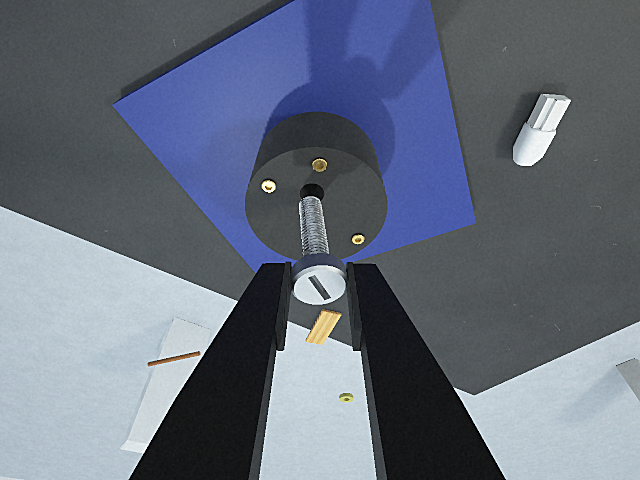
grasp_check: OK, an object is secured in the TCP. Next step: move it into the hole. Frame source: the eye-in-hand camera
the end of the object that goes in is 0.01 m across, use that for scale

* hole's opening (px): (312, 193)
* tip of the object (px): (310, 205)
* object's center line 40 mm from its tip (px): (318, 272)
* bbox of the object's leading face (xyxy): [298, 195, 321, 214]
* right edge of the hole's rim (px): (324, 194)
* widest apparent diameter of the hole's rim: 25 px
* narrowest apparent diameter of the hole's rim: 21 px
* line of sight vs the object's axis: 35°
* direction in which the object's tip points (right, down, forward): [-0.09, -0.65, 0.75]
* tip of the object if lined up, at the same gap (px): (311, 205)
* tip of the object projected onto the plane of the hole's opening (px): (310, 193)
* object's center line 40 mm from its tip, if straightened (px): (307, 273)

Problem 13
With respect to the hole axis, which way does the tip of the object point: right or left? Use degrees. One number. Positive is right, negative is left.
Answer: -5

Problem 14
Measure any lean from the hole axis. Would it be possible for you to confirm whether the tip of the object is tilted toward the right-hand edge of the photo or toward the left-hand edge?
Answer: It is tilted toward the left-hand edge.
